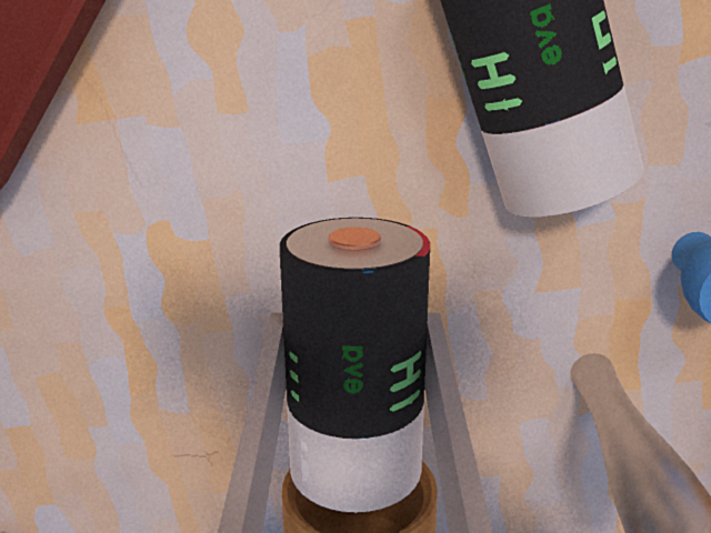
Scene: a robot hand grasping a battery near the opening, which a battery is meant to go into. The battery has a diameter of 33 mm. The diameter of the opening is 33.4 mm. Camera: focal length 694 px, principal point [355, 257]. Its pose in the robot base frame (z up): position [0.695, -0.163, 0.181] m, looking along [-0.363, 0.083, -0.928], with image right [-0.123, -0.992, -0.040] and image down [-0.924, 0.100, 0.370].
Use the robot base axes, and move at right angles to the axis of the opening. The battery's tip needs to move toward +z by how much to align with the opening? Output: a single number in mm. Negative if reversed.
-1.9
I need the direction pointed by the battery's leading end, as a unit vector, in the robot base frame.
[-0.99, 0.12, -0.02]
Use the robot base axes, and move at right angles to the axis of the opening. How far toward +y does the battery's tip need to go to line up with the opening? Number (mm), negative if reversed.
-0.8
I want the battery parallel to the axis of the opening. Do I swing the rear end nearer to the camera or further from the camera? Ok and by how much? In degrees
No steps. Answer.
Further, 1°
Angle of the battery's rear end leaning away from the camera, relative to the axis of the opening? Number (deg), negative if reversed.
-1
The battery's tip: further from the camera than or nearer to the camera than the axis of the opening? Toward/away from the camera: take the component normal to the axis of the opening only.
Nearer
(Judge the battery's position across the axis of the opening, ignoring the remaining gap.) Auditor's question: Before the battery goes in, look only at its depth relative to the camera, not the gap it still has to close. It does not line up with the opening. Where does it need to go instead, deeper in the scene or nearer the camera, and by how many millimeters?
Deeper in the scene, 1.8 mm
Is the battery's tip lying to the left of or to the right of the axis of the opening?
Left
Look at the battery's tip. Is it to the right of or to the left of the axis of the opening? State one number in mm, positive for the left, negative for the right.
0.9
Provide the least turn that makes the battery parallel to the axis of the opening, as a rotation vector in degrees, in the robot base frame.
[0, 1, 0]
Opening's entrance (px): [359, 486]
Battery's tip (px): [355, 466]
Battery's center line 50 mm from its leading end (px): [355, 286]
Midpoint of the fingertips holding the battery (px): [355, 342]
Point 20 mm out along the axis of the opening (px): [359, 421]
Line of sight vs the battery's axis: 51°
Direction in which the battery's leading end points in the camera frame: [0.00, 0.92, 0.39]
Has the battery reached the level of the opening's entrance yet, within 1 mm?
No
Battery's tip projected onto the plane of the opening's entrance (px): [356, 491]
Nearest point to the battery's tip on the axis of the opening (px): [359, 461]
